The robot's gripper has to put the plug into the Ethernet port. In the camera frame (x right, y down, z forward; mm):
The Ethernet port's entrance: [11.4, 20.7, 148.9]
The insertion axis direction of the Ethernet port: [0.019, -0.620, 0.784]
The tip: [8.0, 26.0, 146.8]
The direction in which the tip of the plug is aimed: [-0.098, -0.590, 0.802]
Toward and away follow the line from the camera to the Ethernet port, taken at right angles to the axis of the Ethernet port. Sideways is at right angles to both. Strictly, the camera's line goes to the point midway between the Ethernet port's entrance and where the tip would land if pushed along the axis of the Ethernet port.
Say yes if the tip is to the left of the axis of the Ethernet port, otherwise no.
yes

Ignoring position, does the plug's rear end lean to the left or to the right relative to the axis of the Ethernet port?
right

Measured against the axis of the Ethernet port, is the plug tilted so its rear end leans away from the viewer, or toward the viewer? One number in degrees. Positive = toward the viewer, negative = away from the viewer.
1

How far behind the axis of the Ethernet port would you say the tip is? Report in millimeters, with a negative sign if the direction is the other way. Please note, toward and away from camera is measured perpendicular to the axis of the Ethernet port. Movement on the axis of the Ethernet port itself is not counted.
3
